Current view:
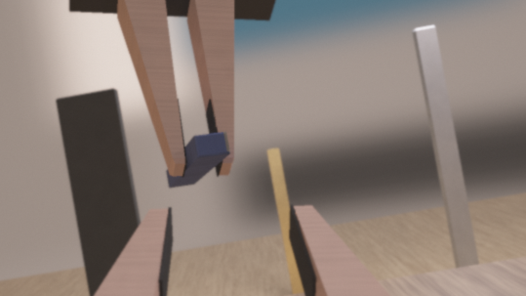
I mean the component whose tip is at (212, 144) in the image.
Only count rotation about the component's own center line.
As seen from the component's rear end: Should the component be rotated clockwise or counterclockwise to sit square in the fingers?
Counterclockwise

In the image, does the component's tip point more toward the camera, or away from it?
Toward

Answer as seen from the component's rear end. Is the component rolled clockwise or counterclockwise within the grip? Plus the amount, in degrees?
8 degrees clockwise
